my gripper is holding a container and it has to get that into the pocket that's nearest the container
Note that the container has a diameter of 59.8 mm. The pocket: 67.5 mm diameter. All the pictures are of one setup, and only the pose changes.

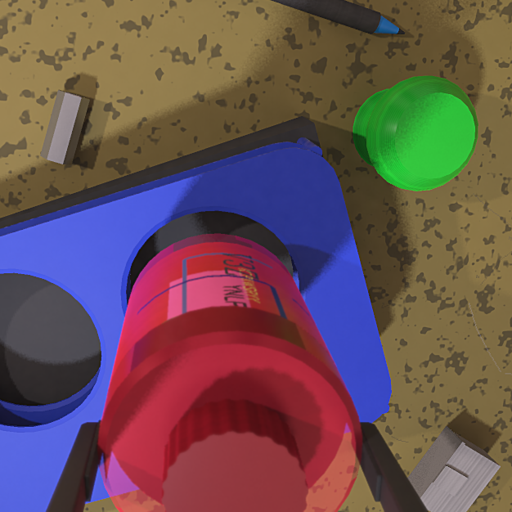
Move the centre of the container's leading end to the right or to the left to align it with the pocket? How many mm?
0.2 mm right
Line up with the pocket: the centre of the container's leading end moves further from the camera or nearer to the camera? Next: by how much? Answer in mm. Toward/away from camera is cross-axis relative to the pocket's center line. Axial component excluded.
3.0 mm further
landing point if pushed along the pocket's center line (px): [212, 288]
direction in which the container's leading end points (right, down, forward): [-0.01, -0.25, 0.97]

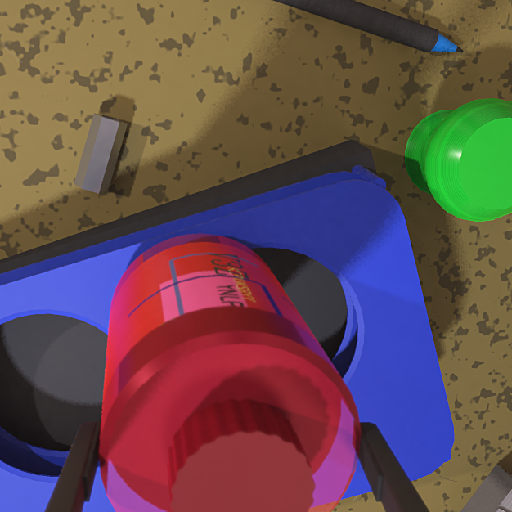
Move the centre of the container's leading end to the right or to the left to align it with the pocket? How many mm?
22.2 mm right
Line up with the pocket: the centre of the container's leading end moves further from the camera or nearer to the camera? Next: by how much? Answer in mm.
14.4 mm further
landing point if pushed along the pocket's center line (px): [196, 309]
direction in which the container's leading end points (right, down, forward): [-0.10, -0.25, 0.96]

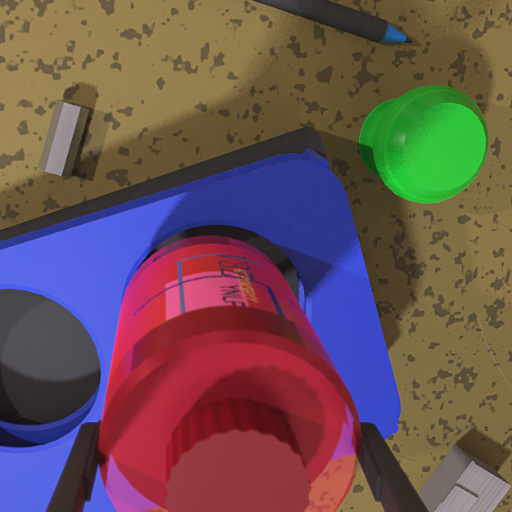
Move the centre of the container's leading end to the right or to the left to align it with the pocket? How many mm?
3.4 mm right
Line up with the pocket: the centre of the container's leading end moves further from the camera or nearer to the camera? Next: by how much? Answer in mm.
5.3 mm further
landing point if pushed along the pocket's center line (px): [206, 299]
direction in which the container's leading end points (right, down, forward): [-0.05, -0.24, 0.97]

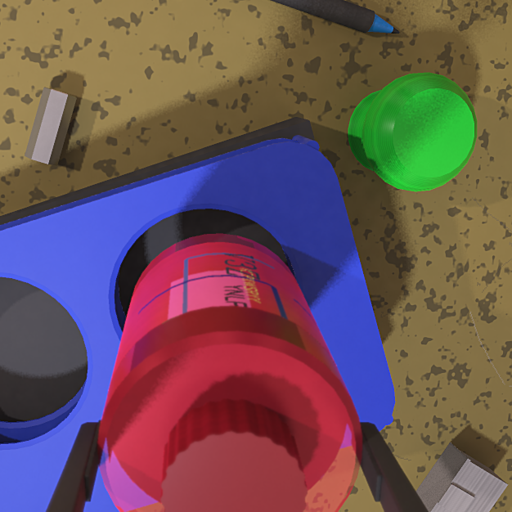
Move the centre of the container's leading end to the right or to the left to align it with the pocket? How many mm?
2.8 mm left
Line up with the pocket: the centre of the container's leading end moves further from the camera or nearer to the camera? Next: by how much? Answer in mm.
1.6 mm nearer
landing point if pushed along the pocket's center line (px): [214, 302]
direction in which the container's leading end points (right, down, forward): [0.00, -0.25, 0.97]

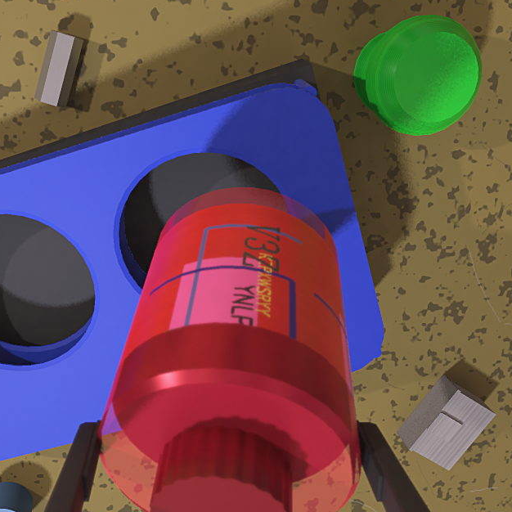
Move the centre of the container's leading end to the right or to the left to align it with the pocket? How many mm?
13.9 mm left
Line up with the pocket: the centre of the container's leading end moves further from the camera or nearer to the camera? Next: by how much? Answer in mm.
3.1 mm further
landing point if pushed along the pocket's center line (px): [240, 228]
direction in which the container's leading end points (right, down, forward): [0.13, -0.53, 0.83]

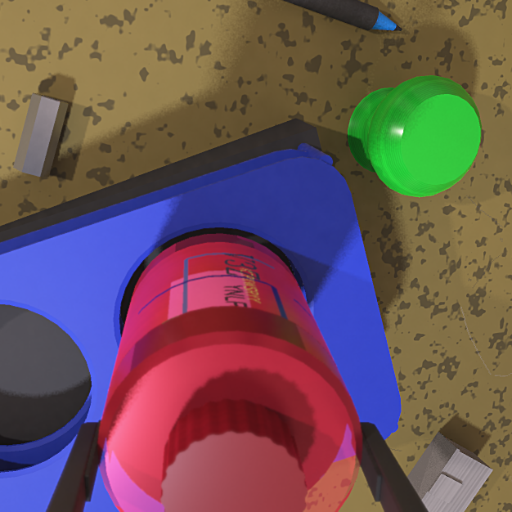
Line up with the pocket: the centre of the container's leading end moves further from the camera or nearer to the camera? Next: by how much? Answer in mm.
3.3 mm further
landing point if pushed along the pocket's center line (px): [215, 310]
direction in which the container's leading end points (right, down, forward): [0.00, -0.25, 0.97]
